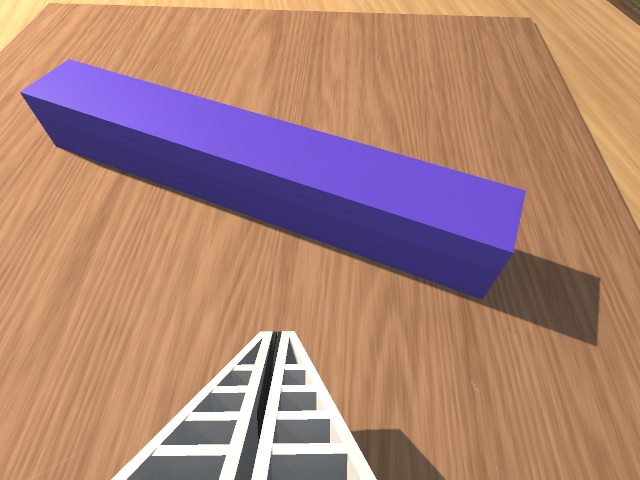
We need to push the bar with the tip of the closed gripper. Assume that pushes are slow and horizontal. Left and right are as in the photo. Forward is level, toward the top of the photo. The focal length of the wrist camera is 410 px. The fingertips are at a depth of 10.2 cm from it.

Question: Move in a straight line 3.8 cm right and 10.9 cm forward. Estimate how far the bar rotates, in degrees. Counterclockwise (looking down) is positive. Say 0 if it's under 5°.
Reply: 39

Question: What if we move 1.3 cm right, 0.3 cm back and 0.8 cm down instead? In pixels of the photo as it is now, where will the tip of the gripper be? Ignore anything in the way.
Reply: (332, 374)

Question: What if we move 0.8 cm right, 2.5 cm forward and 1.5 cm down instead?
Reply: (313, 293)

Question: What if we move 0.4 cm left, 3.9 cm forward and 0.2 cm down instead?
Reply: (272, 233)

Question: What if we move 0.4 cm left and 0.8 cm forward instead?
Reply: (266, 323)

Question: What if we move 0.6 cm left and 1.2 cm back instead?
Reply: (248, 402)
